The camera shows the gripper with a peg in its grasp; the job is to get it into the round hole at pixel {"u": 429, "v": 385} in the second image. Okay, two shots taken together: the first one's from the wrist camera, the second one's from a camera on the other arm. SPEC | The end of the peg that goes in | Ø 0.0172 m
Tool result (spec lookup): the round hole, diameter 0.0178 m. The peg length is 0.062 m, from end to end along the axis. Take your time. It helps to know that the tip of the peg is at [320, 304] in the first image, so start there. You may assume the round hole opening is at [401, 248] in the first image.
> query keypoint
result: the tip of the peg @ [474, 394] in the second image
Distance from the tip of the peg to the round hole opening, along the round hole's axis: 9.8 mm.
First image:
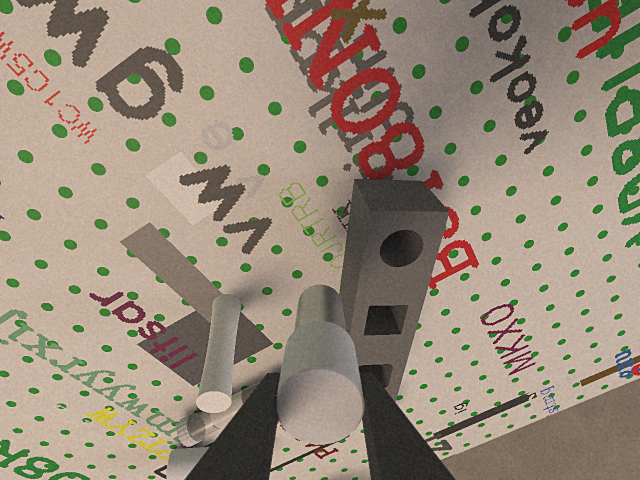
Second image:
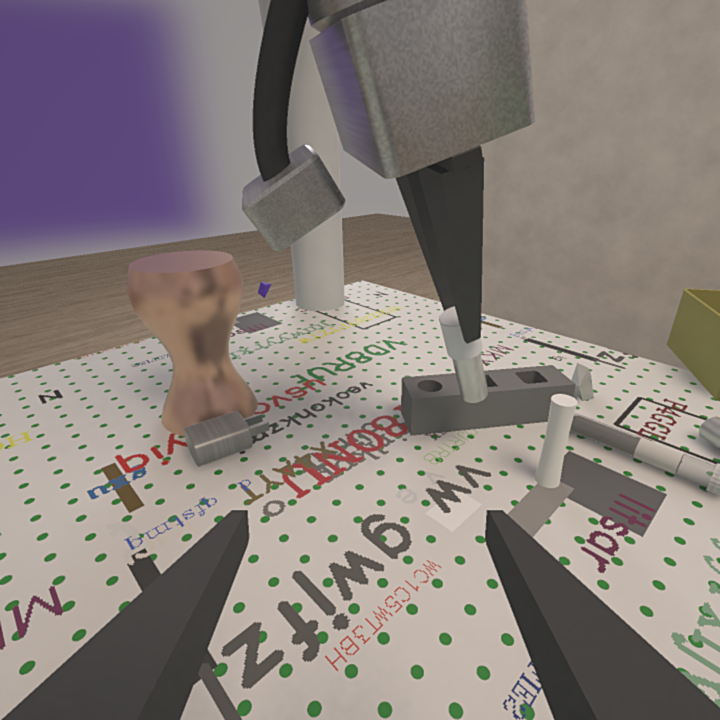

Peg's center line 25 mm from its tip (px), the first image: [320, 334]
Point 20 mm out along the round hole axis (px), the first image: [418, 279]
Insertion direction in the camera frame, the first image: [-0.12, -0.52, 0.84]
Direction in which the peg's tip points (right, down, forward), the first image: [0.00, -0.22, 0.97]
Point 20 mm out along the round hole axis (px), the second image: [431, 360]
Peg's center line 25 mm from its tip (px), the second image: [468, 364]
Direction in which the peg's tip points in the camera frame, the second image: [0.30, 0.77, 0.57]
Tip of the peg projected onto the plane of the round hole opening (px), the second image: [473, 407]
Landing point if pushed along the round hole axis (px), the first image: [317, 288]
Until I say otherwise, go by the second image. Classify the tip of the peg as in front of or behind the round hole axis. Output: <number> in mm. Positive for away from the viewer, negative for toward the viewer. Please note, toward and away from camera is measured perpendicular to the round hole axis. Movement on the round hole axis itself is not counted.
-23
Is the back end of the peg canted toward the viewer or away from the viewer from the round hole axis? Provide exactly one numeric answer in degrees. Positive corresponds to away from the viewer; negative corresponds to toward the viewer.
-14
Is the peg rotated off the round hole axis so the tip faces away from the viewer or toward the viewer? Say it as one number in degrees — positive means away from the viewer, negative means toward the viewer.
14
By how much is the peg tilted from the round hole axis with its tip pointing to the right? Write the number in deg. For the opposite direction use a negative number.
14
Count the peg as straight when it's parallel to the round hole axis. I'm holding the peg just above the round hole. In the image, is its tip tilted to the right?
Yes
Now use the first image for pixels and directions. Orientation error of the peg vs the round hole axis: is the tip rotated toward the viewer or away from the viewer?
Away
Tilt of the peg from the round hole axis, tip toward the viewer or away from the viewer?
Away
